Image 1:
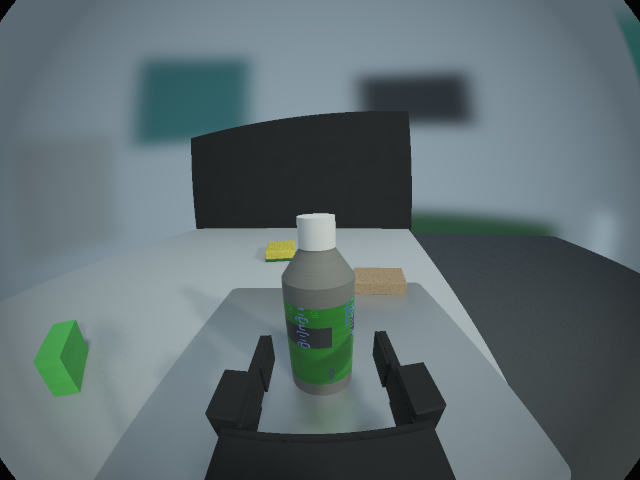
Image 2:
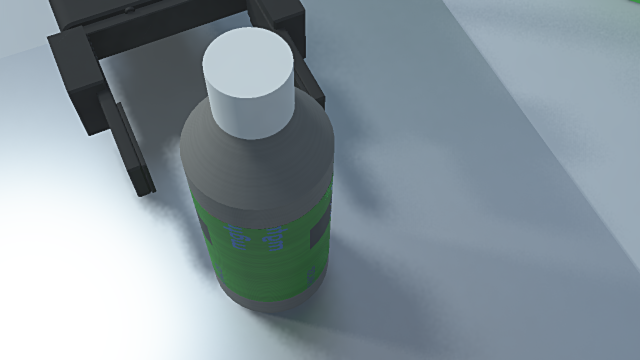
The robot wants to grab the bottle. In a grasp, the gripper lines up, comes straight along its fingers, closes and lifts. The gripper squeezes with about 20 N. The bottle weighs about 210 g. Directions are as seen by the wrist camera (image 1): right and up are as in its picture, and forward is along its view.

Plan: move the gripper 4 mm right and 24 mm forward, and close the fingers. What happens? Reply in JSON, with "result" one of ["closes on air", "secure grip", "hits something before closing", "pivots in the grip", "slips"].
{"result": "secure grip"}

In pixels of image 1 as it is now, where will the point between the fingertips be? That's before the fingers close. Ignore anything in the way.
(327, 334)

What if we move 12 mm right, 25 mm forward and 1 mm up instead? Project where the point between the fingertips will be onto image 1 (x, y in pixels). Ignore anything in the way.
(337, 333)

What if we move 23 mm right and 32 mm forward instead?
(349, 330)

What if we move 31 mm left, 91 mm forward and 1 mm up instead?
(294, 310)

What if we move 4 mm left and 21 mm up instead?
(317, 320)

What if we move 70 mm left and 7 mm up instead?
(230, 334)

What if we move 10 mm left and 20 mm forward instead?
(310, 336)

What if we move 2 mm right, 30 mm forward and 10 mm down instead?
(325, 342)

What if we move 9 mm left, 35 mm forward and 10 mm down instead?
(313, 339)
